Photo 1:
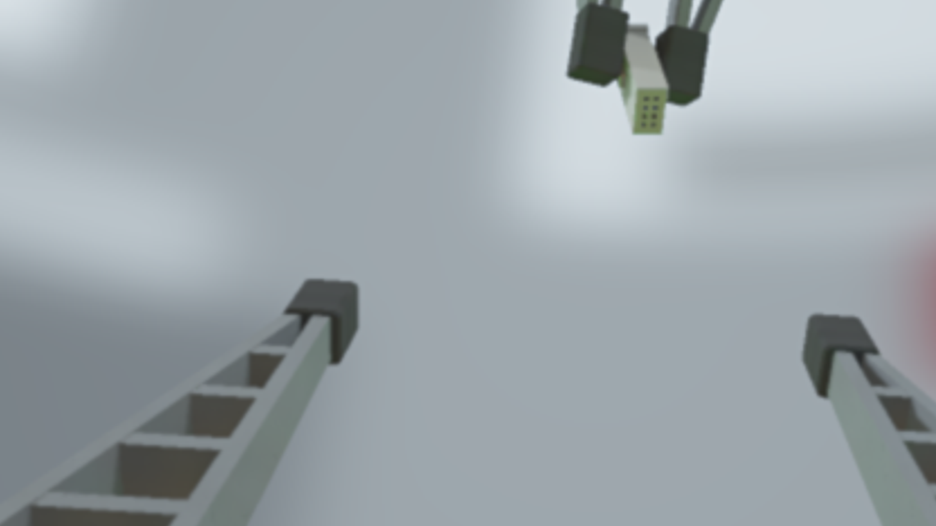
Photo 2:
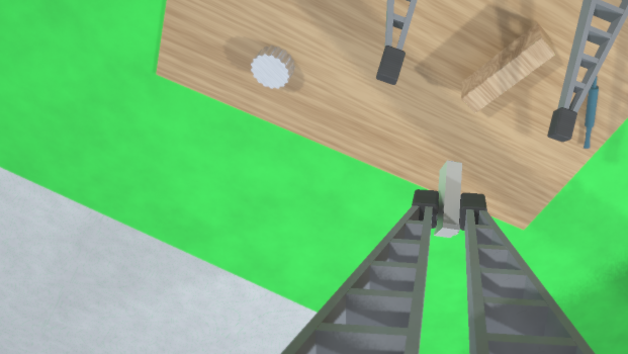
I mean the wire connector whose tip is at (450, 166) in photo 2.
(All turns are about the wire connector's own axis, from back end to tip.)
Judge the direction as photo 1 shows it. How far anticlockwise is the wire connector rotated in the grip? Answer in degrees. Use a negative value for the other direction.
+15

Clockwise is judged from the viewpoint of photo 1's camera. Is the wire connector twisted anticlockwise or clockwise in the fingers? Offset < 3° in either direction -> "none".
anticlockwise

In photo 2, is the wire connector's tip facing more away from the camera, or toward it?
away

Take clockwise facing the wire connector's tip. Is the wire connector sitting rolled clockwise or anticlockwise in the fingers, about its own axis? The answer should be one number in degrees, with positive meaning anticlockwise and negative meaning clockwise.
+15

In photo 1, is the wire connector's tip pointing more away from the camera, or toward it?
toward

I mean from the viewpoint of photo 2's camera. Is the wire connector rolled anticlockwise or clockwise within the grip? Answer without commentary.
clockwise
